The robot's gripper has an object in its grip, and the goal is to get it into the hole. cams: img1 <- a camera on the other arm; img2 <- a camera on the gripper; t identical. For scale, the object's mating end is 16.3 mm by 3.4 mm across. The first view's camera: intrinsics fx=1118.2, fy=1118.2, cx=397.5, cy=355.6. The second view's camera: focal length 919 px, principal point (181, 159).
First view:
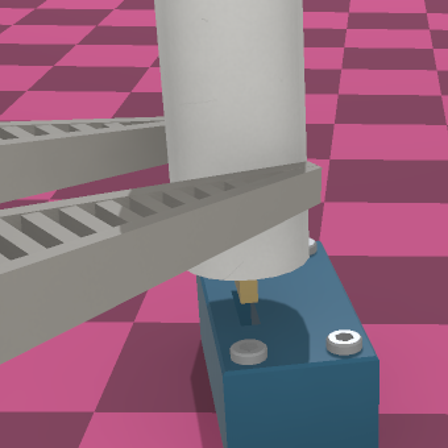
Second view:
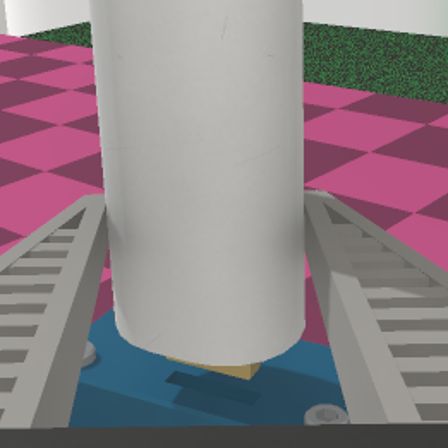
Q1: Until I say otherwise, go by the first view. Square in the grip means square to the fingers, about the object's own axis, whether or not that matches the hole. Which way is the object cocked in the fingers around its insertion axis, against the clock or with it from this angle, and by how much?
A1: With the clock, 28.7°

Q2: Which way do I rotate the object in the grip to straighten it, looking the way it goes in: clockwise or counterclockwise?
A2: counterclockwise
